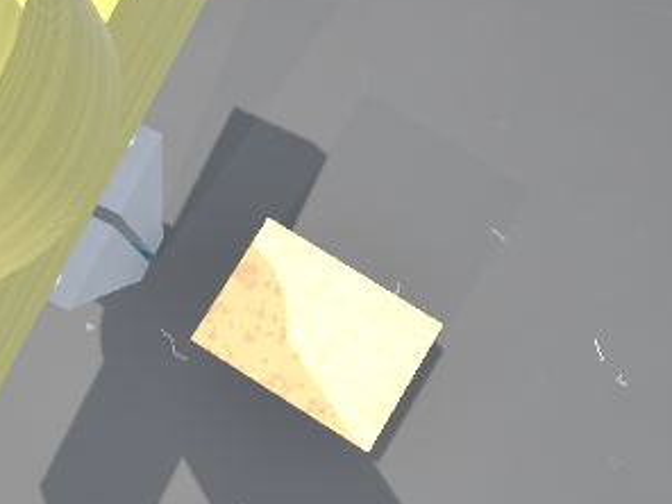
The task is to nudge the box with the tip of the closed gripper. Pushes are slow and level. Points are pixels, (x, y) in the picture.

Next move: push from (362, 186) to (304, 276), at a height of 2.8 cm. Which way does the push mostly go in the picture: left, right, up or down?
down

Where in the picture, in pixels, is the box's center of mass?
(317, 335)

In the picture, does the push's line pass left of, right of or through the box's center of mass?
Left of it

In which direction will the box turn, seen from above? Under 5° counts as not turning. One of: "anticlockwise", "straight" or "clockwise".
anticlockwise
